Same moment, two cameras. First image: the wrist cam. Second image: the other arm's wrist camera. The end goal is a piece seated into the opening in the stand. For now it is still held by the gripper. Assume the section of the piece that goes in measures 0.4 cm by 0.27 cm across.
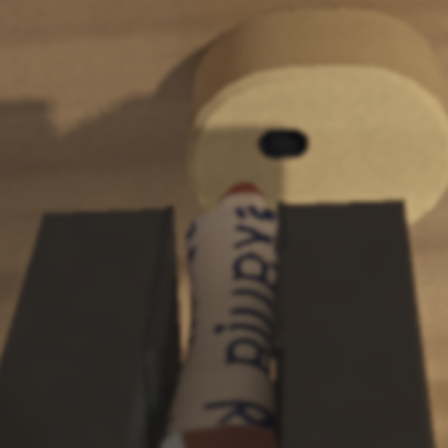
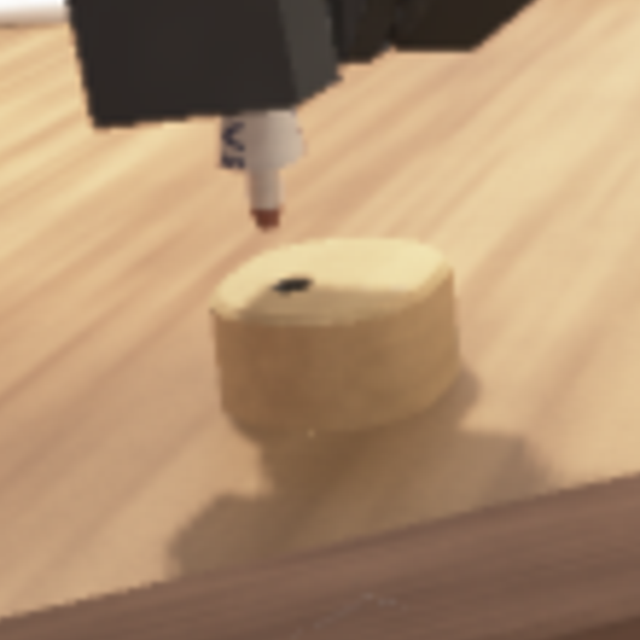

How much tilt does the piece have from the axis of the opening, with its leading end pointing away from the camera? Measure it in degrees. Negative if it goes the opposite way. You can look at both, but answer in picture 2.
2

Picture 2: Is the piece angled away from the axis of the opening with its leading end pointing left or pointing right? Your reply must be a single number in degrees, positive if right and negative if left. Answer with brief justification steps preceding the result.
Leading end at (268, 227)
10 mm back along its center line: (258, 118)
If it were straight, that would be at (256, 118)
The difference has a component of 1.6 px right
At about 11.39 px/mm, that's 1.6 / 11.39 = 0.1 mm
Its tail end leans asin(0.1 / 10) = 1° that way, so its leading end points left
Answer: -1

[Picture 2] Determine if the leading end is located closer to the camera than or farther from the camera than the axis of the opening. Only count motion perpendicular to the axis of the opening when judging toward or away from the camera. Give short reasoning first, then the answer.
Picture 2: leading end at (268, 227), opening at (292, 284)
Picture 1: leading end at (243, 189), opening at (283, 143)
Let g be the gap along the axis, d the offset away from picture 2's camera, and s the offset to the right in picture 2
s ≈ -1.6 mm
In picture 2 it looks 5.2 mm out along the axis: 0.96 g + 0.29 d = 5.2
In picture 1 it looks -3.4 mm across the axis (right is positive): 0.9 d + 0.44 s = -3.4
Solving: g = 6.3 mm, d = -3.0 mm
Answer: closer
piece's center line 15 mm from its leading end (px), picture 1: (232, 321)
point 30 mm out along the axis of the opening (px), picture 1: (279, 407)
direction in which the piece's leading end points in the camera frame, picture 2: [0.11, 0.98, 0.16]
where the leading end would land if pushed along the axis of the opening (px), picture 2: (276, 295)
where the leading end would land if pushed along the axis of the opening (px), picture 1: (246, 143)

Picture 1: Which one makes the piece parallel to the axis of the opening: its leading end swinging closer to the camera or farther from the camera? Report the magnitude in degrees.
2° farther
